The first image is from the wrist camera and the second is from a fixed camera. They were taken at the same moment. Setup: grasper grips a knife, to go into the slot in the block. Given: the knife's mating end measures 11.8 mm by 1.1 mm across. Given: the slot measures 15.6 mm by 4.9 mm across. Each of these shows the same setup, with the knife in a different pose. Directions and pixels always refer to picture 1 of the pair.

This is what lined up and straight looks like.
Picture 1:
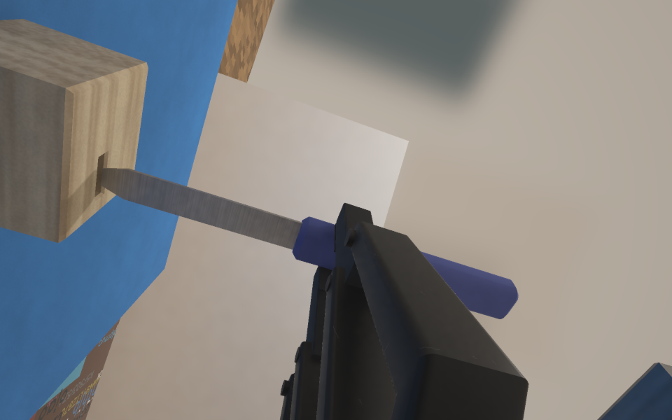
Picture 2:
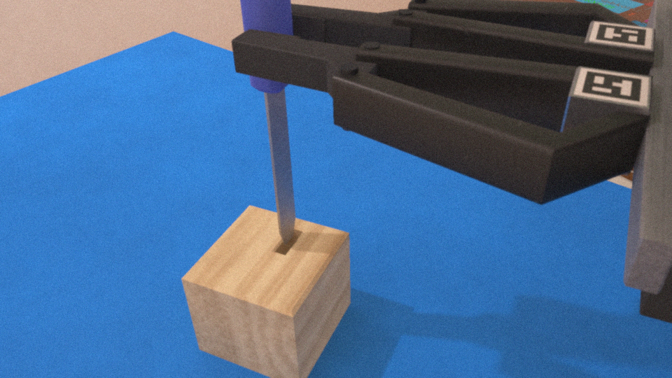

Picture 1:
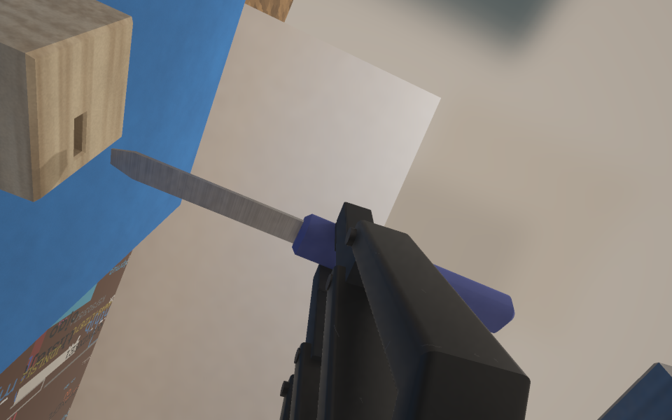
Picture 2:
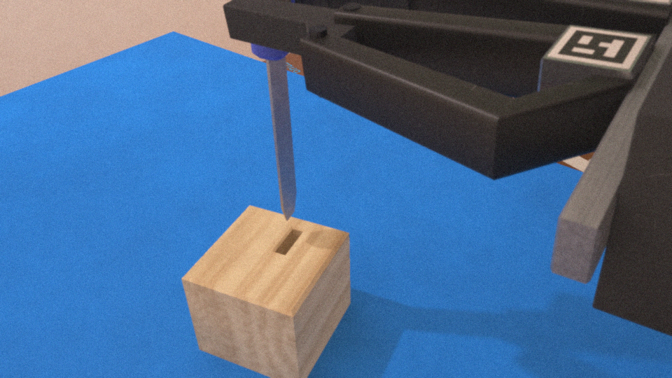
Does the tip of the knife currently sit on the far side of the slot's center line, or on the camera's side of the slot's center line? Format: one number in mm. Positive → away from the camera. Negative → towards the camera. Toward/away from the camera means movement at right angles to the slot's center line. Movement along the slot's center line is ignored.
+1.7

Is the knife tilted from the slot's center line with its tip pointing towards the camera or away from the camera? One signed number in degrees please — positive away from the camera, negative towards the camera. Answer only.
0.0
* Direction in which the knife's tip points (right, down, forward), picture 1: [-0.91, -0.38, -0.14]

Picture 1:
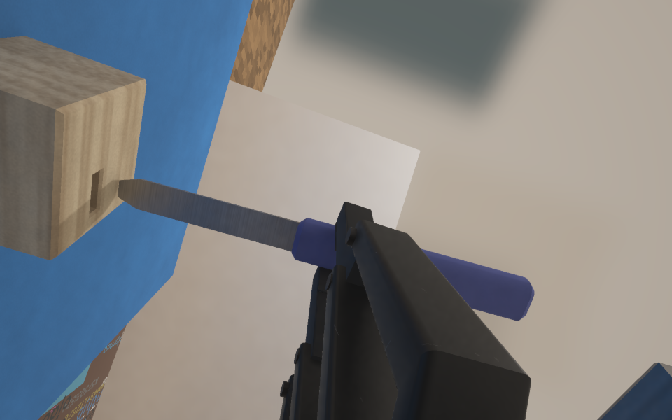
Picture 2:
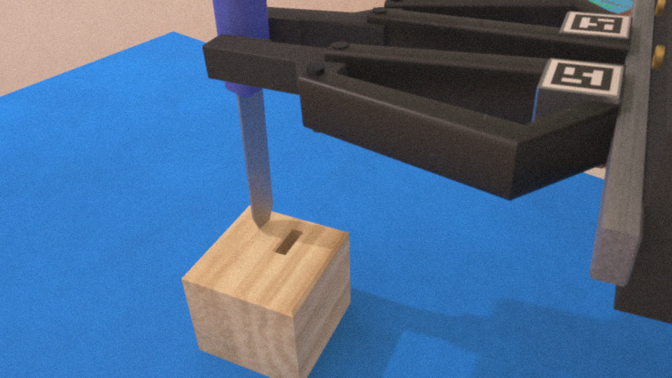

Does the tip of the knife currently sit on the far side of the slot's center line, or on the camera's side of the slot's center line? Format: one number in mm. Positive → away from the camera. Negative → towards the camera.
+14.3

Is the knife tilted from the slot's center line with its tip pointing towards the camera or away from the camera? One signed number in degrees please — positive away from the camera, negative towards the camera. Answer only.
+8.1
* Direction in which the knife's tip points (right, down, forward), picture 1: [-0.96, -0.26, 0.01]

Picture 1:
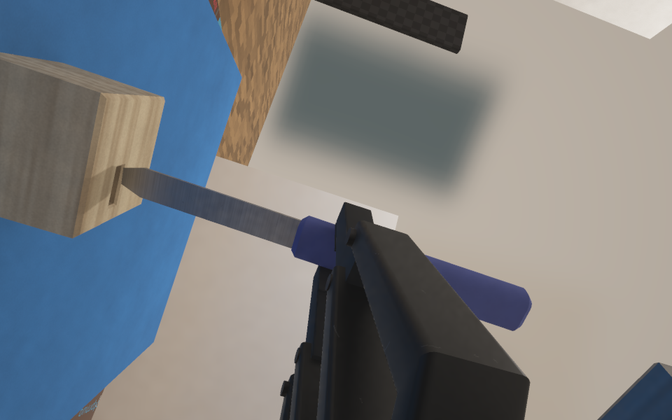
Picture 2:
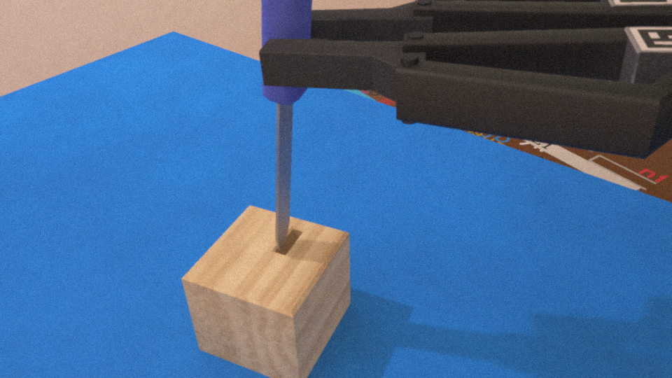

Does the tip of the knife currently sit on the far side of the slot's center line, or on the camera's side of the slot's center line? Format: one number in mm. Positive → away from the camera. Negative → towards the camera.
-1.0

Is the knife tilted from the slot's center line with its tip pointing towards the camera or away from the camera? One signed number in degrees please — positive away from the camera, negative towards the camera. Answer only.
+6.6
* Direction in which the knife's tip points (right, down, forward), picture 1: [-0.95, -0.32, 0.02]

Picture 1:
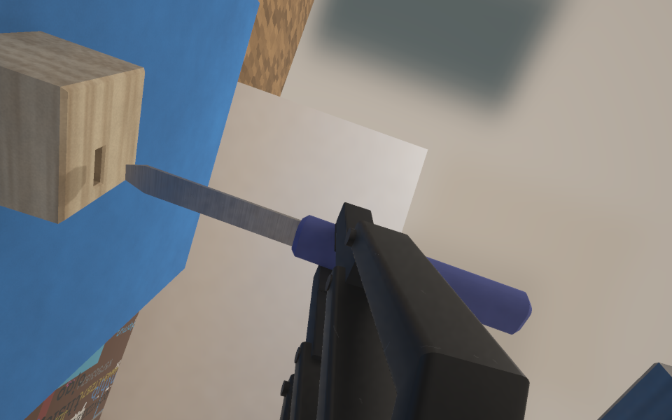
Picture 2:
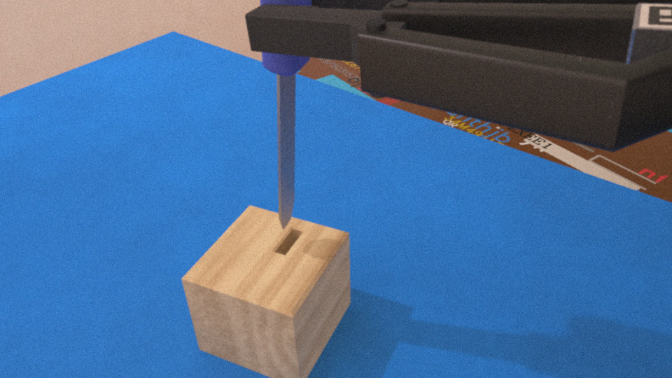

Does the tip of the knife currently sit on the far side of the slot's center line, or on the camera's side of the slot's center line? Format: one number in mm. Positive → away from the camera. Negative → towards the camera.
-2.3

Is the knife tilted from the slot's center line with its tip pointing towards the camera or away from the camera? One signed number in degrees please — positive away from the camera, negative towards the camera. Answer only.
+5.9
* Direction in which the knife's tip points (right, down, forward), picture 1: [-0.94, -0.34, 0.03]

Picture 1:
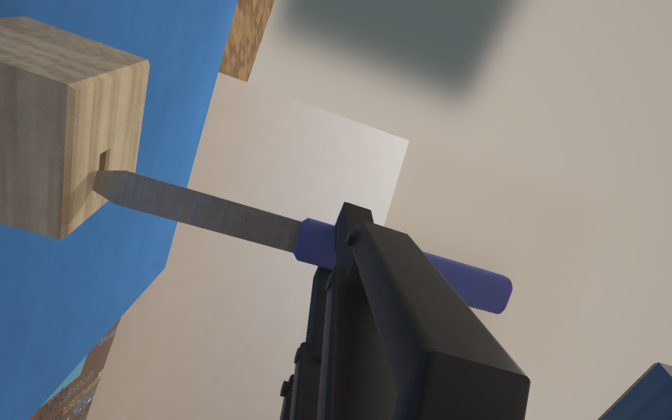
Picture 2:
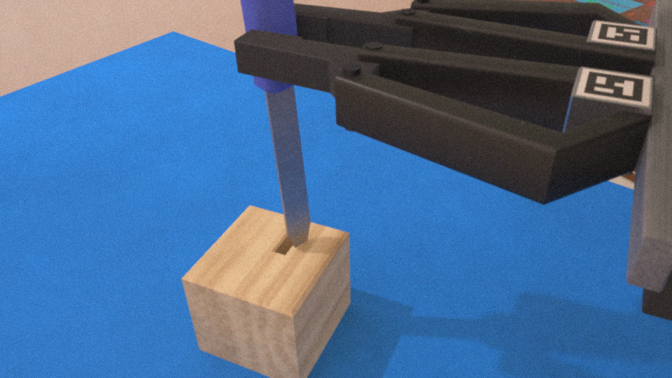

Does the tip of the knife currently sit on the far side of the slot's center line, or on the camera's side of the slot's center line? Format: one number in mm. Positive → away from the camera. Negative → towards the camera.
-4.9

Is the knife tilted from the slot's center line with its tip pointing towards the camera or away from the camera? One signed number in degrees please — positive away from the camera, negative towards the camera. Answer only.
-3.3
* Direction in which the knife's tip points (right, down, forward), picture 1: [-0.93, -0.28, -0.21]
